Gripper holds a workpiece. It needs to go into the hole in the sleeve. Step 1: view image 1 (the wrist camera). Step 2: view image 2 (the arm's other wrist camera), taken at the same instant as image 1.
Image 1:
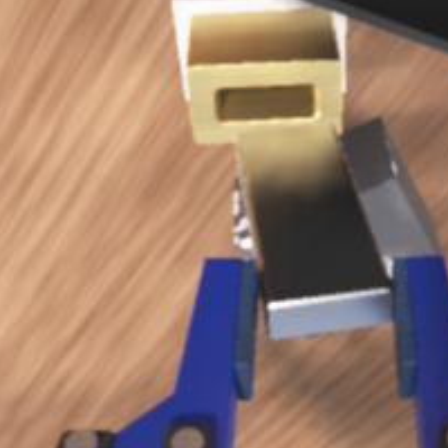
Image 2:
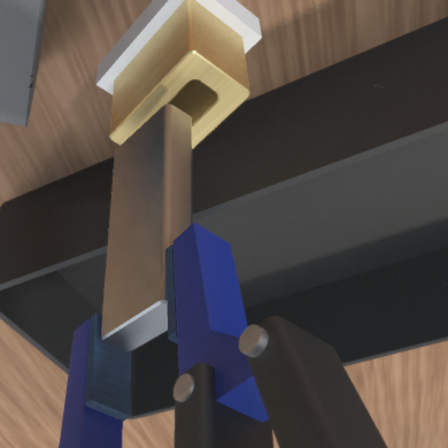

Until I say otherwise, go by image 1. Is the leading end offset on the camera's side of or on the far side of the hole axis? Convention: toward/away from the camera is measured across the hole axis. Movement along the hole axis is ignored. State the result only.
Far side
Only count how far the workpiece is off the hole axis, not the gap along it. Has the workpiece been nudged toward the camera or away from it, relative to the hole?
Away from it
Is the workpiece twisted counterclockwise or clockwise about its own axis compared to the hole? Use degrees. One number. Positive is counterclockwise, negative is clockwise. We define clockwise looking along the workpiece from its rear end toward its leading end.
0
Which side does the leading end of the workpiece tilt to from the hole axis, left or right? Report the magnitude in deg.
5° left
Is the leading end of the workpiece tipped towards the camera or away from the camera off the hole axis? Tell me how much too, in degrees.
3° away
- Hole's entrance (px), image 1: (266, 104)
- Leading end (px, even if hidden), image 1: (285, 143)
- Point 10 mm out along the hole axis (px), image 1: (267, 129)
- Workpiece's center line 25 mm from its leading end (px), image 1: (303, 209)
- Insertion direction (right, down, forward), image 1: [-0.09, -0.68, 0.72]
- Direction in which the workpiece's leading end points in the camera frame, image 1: [-0.18, -0.64, 0.75]
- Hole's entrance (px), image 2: (177, 117)
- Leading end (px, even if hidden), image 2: (152, 134)
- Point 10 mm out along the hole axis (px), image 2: (178, 141)
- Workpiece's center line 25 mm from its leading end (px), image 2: (149, 211)
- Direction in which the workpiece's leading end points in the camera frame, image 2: [0.03, -0.83, 0.55]
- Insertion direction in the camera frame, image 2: [0.00, -0.77, 0.63]
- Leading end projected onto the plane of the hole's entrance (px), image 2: (152, 115)
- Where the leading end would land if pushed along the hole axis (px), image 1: (284, 123)
